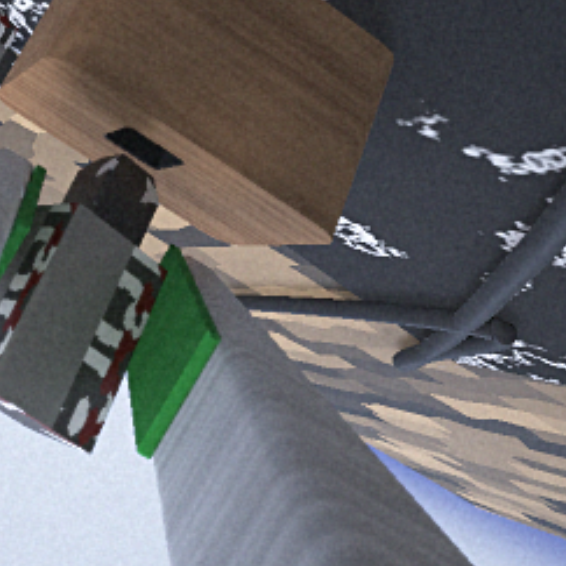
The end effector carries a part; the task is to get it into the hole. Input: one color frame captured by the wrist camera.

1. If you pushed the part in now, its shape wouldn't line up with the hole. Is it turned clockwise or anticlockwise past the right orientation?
It's turned clockwise past it.

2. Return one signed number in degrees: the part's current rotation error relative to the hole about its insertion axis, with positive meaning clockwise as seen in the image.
10.4

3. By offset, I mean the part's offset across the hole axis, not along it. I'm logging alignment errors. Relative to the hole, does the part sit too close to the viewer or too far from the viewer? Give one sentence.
It sits too close to the viewer.

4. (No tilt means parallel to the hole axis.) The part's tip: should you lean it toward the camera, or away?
toward

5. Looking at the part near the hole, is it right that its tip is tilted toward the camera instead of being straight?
No

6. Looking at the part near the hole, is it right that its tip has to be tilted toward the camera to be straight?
Yes

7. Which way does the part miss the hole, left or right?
left

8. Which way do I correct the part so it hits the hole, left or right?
right

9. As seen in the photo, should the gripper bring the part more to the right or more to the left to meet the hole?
It should bring it more to the right.

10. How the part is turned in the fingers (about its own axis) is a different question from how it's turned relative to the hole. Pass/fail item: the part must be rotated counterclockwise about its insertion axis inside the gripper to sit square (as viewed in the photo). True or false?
True

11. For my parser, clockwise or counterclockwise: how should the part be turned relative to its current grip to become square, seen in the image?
counterclockwise
